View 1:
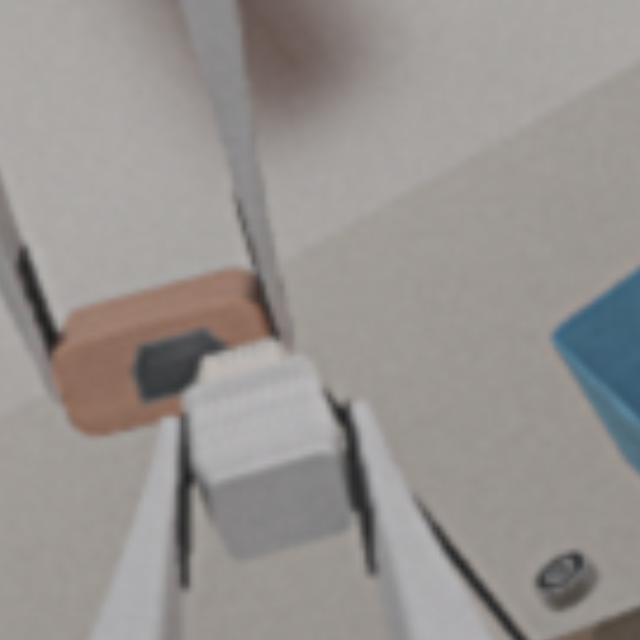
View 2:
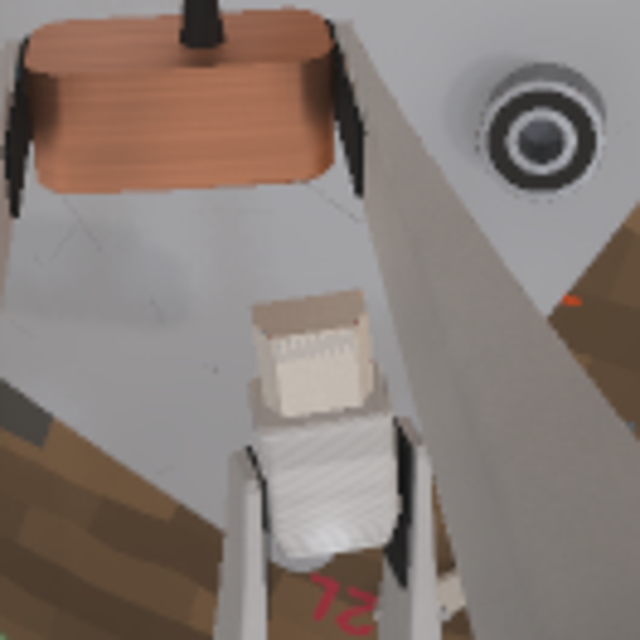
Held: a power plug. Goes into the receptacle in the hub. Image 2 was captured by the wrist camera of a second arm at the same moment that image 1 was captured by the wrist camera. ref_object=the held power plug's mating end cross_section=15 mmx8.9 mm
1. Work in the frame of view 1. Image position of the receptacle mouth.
x=180, y=364
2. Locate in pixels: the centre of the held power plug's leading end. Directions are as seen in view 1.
x=245, y=373
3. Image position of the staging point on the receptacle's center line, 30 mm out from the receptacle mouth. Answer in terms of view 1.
x=175, y=448
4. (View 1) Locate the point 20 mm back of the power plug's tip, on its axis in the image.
x=262, y=433
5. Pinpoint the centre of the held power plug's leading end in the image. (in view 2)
x=309, y=314
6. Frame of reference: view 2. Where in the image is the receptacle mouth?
x=208, y=159
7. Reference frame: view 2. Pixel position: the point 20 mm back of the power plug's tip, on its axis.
x=322, y=427
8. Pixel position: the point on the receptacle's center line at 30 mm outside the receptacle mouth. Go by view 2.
x=217, y=350
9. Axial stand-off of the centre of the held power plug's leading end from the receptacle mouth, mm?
21.5 mm
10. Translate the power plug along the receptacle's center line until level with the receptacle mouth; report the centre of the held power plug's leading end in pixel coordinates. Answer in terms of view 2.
x=307, y=171
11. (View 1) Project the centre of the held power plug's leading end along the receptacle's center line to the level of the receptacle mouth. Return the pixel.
x=242, y=319
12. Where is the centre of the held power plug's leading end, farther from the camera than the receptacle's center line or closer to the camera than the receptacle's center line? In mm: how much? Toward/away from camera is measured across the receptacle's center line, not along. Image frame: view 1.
8.3 mm closer
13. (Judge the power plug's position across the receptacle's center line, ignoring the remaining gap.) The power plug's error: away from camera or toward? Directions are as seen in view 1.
Toward the camera.
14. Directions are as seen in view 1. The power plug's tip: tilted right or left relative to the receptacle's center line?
left
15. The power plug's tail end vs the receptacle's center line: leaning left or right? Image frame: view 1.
right
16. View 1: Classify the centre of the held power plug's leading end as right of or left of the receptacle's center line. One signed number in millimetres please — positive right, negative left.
10.2
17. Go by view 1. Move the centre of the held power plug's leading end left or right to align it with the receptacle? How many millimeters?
10.2 mm left
